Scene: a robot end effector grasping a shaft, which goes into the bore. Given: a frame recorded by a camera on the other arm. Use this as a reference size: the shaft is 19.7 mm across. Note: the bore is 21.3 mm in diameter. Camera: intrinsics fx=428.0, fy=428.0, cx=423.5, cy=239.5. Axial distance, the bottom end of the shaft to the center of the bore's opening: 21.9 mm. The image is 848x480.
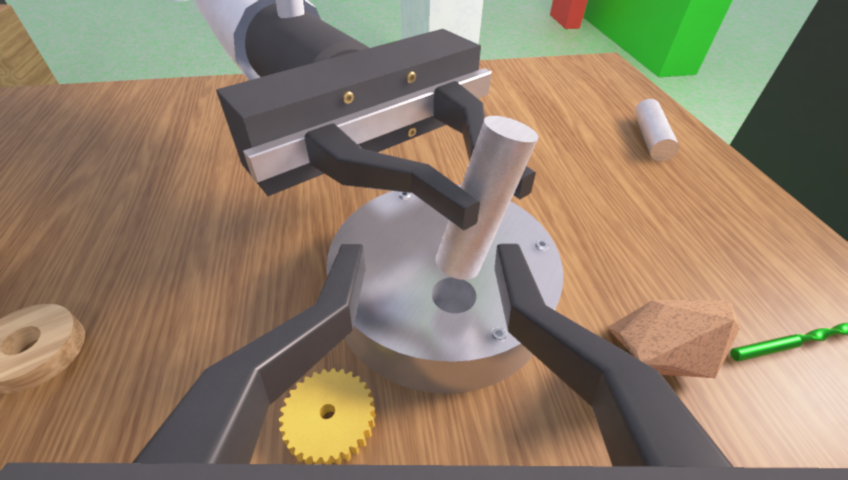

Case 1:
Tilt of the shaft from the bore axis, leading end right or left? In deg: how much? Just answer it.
Left, 12.1°

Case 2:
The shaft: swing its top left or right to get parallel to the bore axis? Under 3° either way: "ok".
Left

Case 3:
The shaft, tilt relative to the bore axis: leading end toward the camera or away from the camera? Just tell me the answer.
Toward

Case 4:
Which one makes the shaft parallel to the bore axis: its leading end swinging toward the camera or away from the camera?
Away

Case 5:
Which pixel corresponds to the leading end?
[457, 263]

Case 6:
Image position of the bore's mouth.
[453, 294]

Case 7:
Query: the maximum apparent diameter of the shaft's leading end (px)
45 px

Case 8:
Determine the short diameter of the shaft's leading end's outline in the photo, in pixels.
27 px

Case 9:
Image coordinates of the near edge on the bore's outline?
[451, 313]

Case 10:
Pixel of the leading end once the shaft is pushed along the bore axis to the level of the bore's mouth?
[453, 294]
